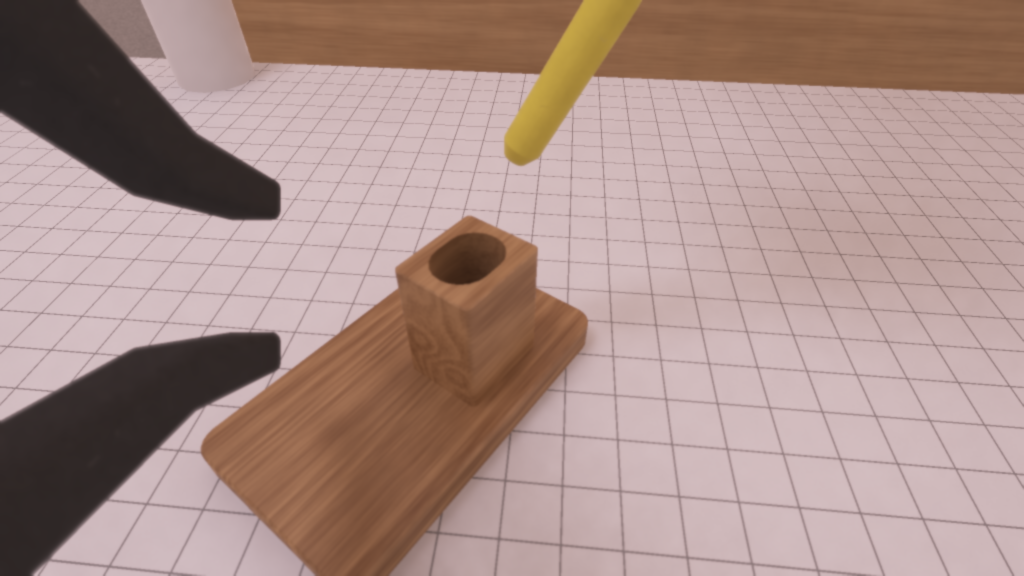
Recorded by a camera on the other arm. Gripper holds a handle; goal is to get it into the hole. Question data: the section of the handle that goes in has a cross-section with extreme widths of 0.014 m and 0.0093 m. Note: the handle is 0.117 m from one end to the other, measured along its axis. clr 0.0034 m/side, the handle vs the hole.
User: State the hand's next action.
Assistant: Tilt the handle's back end 28.8° to the left, pivoting on its bottom. Turn it 20.2° clockwise, as seen from its back end. Move the handle 12.2 mm to the left and 11.6 mm nearer to the camera. Then push it straight in.
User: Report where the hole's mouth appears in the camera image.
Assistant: [467, 257]
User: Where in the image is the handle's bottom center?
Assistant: [516, 156]
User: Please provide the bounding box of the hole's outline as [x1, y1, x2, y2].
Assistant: [428, 232, 506, 284]
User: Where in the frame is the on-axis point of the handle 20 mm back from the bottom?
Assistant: [562, 82]
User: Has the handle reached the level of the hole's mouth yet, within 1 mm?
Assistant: No
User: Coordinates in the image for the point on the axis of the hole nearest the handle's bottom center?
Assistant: [462, 184]
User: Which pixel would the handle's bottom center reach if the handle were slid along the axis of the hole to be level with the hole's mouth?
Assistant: [515, 227]
